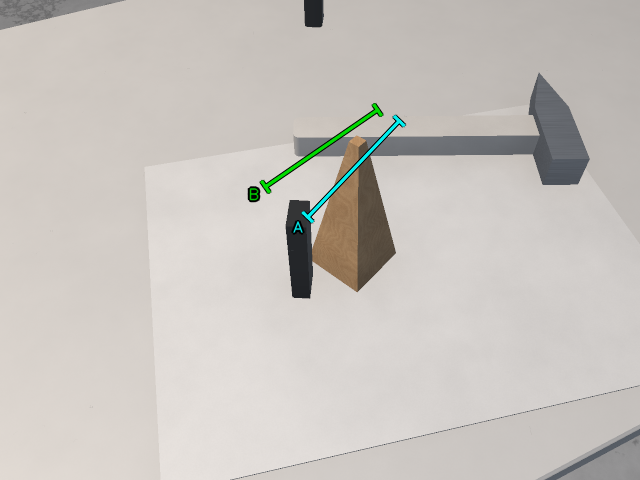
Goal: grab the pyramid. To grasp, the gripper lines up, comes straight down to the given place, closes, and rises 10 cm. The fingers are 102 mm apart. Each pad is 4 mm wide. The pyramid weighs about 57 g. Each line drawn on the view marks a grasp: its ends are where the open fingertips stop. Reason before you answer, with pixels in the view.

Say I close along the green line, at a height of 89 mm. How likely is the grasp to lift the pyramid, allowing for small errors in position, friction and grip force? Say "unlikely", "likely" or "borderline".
Open fingertips: (265, 186) and (377, 109)
Way in: clear.
Between the pads: nothing. They close 19 mm to the side of it.
Answer: unlikely
